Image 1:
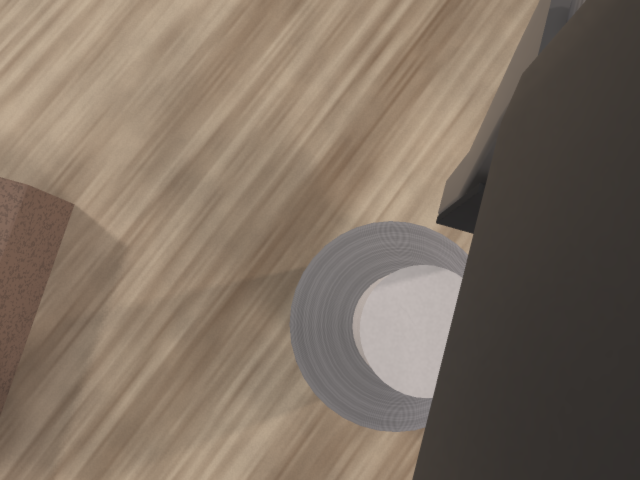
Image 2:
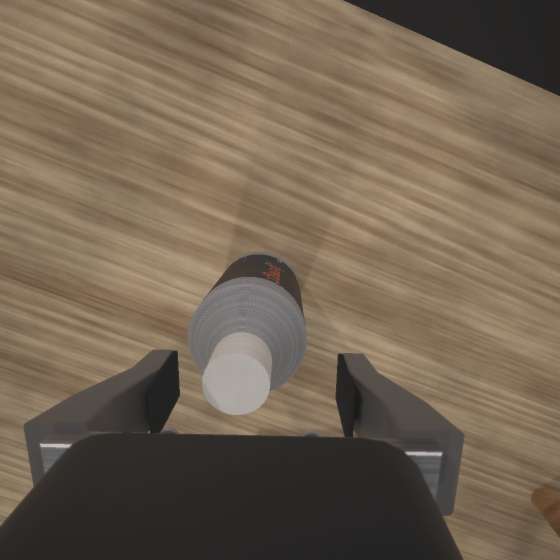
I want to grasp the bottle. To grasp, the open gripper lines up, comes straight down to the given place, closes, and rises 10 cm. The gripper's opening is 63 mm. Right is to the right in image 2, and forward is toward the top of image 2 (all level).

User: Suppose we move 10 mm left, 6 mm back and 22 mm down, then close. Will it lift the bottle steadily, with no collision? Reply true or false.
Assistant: true

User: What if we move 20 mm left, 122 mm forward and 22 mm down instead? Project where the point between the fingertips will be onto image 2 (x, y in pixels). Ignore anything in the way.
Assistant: (204, 54)

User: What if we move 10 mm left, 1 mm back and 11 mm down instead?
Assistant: (236, 364)

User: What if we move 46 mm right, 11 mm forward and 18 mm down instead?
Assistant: (365, 333)

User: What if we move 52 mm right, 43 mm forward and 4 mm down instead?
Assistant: (391, 268)

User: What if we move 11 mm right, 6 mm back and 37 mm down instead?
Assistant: (285, 349)

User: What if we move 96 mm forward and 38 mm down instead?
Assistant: (260, 134)

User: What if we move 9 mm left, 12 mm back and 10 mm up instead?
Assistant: (232, 414)

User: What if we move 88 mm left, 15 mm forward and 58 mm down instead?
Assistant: (103, 297)
